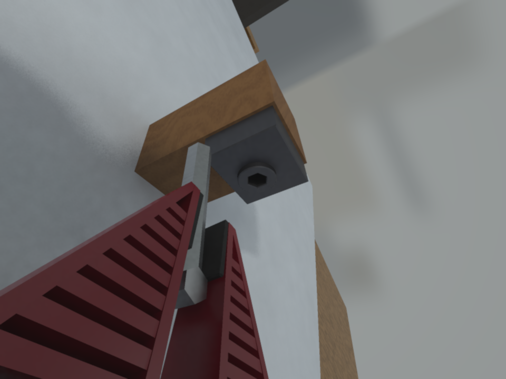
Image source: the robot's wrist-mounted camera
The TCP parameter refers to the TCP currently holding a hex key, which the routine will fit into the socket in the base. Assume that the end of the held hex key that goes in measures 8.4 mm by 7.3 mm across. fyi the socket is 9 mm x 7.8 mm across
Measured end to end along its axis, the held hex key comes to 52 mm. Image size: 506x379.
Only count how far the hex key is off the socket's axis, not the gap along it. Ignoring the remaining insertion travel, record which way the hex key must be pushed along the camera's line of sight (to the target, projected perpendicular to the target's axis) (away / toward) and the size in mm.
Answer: Away, 20.7 mm
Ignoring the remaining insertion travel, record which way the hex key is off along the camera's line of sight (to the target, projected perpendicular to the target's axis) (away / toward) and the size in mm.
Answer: Toward, 20.7 mm
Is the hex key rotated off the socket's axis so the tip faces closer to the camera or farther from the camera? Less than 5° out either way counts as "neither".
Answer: neither
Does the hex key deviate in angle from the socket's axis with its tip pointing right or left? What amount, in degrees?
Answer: right, 1°
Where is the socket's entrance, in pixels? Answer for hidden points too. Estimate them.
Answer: (257, 180)
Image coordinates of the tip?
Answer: (200, 150)
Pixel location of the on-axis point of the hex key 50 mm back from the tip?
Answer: (181, 298)
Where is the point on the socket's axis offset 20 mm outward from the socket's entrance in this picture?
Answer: (260, 219)
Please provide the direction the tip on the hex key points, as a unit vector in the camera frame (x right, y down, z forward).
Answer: [-0.04, -0.76, 0.65]
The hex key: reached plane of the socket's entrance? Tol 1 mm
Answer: no
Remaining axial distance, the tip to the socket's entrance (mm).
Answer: 4.7 mm
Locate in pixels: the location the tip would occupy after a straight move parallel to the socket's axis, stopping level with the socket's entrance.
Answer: (201, 142)
